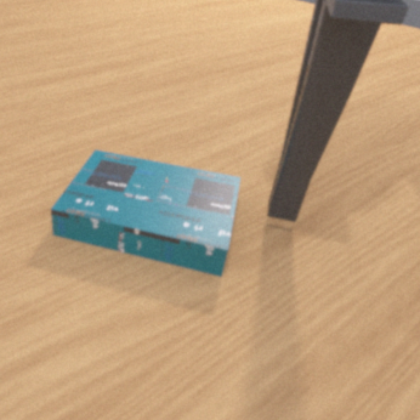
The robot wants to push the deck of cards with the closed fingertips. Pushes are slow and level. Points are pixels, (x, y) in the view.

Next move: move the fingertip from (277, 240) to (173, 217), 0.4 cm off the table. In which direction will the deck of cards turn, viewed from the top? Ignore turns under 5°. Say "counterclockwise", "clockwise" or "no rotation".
no rotation
